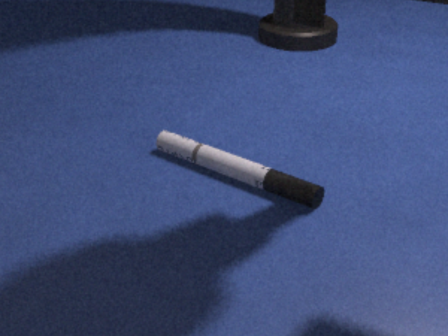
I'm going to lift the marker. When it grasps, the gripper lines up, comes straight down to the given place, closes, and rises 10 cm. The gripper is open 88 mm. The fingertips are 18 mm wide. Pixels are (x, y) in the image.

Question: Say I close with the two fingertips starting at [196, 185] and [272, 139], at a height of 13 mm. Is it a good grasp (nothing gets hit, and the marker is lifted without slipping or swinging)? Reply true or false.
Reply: false
